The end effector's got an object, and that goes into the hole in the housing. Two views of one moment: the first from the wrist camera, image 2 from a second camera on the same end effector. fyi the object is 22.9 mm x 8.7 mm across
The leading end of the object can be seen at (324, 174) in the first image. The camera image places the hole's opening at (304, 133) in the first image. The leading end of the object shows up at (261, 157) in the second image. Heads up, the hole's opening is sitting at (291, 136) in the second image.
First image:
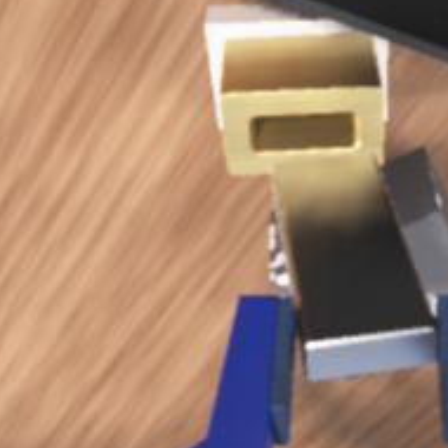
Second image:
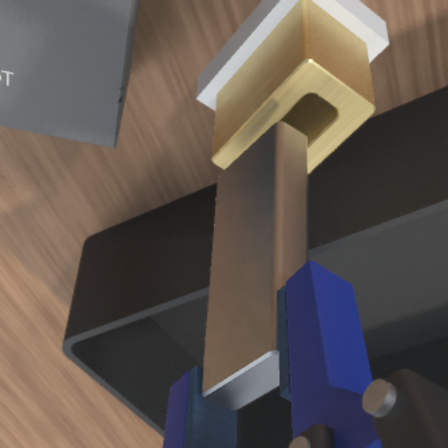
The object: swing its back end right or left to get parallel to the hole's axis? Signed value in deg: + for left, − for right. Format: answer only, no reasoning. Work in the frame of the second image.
-1
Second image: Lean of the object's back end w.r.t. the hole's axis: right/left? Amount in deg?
1° left
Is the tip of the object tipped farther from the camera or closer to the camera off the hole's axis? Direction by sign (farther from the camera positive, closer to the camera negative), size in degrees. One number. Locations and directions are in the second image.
-6
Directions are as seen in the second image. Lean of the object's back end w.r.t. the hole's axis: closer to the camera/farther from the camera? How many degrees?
6° farther
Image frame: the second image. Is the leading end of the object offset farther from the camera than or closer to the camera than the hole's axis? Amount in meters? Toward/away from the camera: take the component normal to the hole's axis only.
0.0005 m closer
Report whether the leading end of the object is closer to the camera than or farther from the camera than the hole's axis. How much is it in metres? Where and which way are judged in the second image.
0.0005 m closer
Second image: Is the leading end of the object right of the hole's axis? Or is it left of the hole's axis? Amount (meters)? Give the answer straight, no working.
0.0067 m left
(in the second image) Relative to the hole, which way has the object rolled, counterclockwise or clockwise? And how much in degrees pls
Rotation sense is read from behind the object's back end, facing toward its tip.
0°
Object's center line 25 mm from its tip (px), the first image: (342, 244)
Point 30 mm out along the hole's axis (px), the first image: (308, 219)
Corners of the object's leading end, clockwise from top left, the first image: (272, 164), (374, 153), (374, 184), (275, 195)
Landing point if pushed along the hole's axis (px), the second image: (261, 135)
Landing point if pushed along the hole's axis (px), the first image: (322, 154)
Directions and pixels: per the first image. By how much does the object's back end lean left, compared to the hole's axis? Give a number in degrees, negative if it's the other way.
-5
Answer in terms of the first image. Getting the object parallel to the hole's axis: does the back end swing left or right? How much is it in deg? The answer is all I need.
5° left
